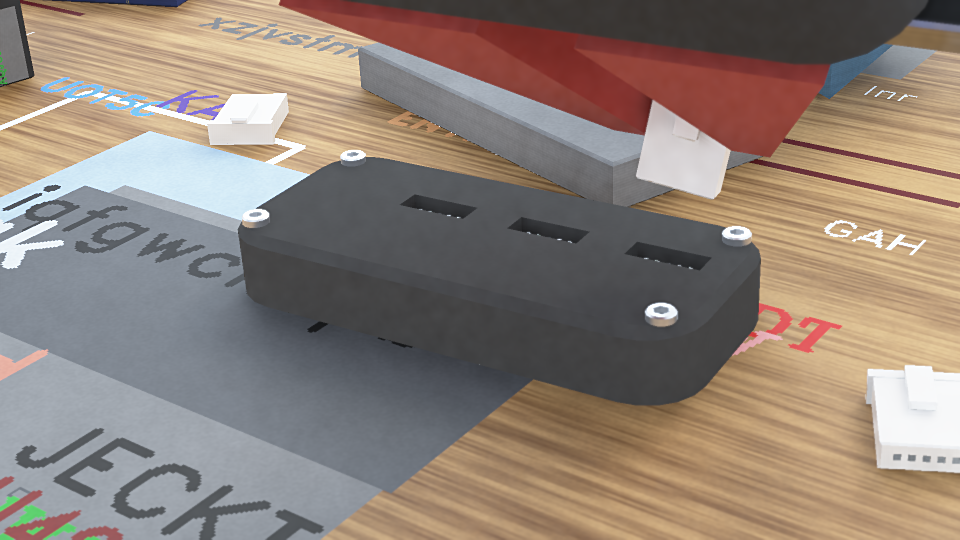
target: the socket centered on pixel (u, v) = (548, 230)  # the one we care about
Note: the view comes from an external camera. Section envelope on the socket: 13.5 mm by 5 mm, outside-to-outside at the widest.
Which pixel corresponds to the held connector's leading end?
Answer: [677, 185]
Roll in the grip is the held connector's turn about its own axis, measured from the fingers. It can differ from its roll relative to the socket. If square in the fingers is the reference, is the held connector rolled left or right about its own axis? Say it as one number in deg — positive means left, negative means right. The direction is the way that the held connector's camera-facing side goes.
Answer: -9
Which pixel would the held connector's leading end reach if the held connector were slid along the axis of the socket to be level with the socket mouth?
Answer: [676, 256]
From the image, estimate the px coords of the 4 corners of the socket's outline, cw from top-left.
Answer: [506, 228], [521, 217], [590, 231], [576, 243]
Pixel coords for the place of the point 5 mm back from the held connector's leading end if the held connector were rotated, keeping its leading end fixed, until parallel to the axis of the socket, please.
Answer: [678, 157]
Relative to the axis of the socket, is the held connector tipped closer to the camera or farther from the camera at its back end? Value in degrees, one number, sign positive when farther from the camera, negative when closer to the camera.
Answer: 6
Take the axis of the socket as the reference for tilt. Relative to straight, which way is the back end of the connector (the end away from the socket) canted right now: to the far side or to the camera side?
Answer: Far side
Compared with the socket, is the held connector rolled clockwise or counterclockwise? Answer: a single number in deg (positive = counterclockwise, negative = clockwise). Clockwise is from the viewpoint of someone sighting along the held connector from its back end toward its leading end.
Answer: 8
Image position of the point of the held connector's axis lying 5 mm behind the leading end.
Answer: [684, 156]
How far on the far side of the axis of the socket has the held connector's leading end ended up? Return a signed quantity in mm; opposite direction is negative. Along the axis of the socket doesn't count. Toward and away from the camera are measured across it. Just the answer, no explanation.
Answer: -10.5
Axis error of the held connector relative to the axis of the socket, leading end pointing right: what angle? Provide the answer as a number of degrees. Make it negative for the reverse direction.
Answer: -12
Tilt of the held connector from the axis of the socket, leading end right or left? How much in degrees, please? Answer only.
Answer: left, 12 deg
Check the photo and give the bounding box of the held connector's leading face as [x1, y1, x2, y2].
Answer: [635, 171, 720, 200]
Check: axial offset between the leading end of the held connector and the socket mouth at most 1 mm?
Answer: no
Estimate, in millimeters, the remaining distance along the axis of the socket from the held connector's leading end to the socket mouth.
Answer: 12.7 mm
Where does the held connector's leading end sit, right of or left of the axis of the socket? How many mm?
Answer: right, 21.4 mm
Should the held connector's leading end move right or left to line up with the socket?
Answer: left
